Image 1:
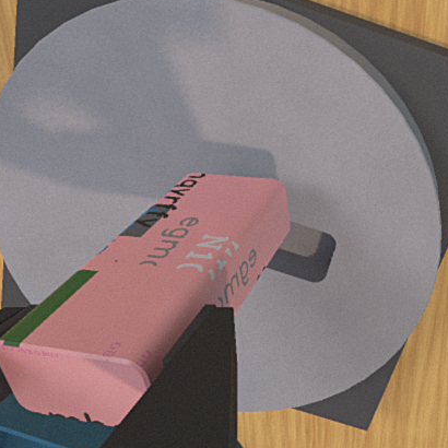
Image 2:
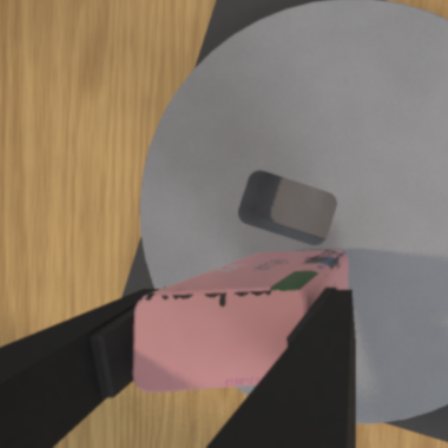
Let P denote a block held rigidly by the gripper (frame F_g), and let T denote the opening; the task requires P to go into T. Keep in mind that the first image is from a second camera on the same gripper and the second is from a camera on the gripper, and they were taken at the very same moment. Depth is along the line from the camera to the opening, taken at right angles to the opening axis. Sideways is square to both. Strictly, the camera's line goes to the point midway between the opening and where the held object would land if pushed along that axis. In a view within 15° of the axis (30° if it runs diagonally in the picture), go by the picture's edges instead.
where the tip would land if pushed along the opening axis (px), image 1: (252, 185)
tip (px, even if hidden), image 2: (299, 279)
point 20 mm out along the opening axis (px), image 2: (260, 217)
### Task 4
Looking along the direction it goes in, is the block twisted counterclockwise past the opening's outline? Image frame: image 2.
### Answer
Yes.
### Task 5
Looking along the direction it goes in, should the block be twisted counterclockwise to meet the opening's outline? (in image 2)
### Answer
No.
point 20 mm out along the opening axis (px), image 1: (265, 284)
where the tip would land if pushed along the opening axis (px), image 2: (313, 269)
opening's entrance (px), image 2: (287, 208)
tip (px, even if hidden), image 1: (238, 203)
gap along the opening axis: 12.2 mm
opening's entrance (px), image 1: (284, 246)
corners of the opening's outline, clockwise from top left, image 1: (243, 206), (339, 237), (322, 285), (231, 256)
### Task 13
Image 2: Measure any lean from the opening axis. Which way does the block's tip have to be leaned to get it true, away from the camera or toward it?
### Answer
Toward
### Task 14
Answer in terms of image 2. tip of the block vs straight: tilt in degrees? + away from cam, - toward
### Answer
+9°
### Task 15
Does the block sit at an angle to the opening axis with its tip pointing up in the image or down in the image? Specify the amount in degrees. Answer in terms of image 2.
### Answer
down, 1 degree
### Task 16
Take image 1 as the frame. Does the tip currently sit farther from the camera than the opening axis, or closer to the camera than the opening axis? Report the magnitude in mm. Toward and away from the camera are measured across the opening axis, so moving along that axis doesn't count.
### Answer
closer, 12.5 mm
